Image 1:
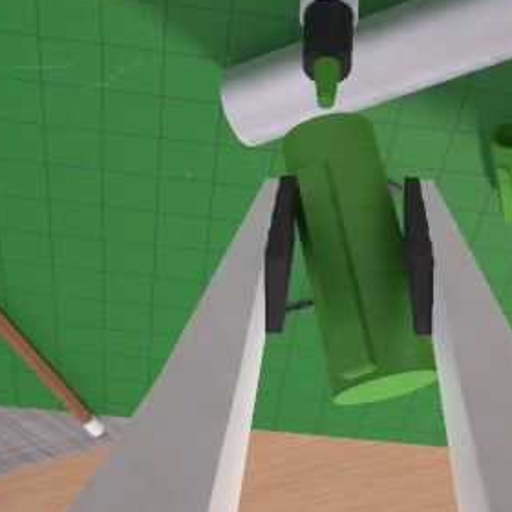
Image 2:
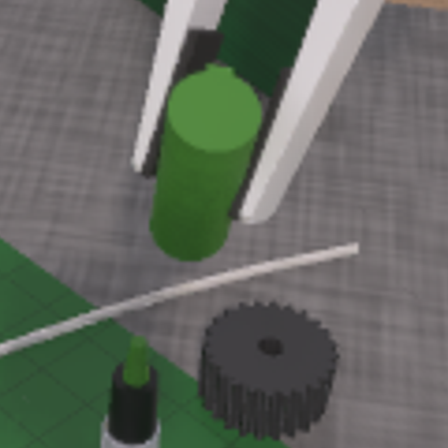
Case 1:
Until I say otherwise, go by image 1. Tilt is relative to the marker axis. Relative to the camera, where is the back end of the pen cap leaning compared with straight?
Away from the camera
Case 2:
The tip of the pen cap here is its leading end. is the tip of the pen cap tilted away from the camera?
no
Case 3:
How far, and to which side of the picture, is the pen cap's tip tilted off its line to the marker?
14° to the left
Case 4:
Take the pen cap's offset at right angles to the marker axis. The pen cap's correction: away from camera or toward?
Away from the camera.
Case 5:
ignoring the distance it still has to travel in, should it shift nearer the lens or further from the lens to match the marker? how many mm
further from the lens, 13.4 mm
